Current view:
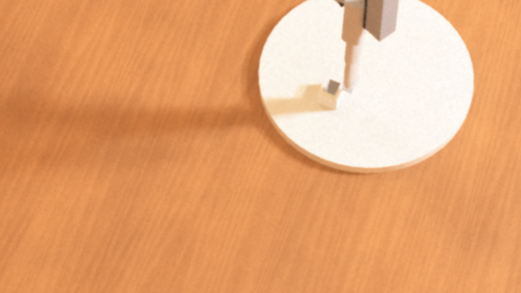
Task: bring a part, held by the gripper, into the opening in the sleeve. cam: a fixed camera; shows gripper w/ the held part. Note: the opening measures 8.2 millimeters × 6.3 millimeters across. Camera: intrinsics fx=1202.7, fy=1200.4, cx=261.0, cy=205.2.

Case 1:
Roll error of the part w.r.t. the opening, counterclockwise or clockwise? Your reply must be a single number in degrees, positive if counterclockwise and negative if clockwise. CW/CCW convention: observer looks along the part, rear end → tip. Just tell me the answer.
-1
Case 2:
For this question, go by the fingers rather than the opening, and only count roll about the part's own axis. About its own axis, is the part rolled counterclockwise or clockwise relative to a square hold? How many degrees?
25 deg counterclockwise
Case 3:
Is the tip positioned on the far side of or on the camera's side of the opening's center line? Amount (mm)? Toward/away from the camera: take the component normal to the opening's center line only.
2.1 mm to the camera's side
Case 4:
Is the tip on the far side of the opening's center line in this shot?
no
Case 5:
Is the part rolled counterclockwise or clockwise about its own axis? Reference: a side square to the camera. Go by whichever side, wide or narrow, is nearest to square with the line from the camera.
clockwise
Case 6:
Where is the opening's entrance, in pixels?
(332, 87)
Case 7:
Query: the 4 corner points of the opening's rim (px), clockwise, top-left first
(329, 78), (341, 83), (334, 95), (323, 91)
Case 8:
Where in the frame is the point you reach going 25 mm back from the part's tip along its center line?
(352, 59)
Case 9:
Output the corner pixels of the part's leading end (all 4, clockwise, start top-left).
(347, 79), (357, 83), (351, 94), (341, 90)
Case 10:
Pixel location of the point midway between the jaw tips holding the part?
(360, 12)
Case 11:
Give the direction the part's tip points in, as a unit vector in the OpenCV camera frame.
[0.00, 0.45, 0.89]
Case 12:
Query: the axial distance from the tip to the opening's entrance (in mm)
4.9
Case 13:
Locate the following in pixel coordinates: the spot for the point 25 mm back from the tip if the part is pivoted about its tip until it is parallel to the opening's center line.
(352, 59)
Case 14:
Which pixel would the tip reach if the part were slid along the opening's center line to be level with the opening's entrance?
(349, 92)
